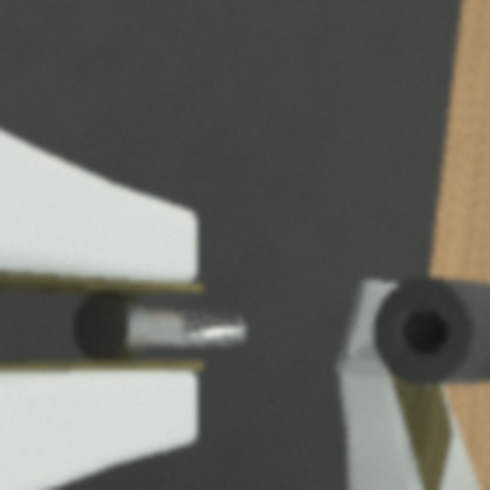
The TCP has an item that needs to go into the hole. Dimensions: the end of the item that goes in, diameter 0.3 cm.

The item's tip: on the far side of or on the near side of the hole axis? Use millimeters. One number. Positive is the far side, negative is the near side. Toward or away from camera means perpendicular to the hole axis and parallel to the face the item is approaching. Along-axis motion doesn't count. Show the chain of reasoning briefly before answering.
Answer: Tip at [230, 330], hole at [422, 331]
Gap along the axis ≈ 25.4 mm
Pushed straight in, it lands at [356, 333]
Its miss has a component of 64.9 px to the far side
Scale that way ≈ 9.36 px/mm
Offset = 64.9 / 9.36 = 6.9 mm
Final answer: +6.9
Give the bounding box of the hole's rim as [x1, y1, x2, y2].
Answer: [400, 307, 443, 354]
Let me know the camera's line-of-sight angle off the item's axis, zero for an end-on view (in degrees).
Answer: 28
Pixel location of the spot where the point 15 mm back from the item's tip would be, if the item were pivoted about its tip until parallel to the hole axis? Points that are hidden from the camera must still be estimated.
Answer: [138, 327]
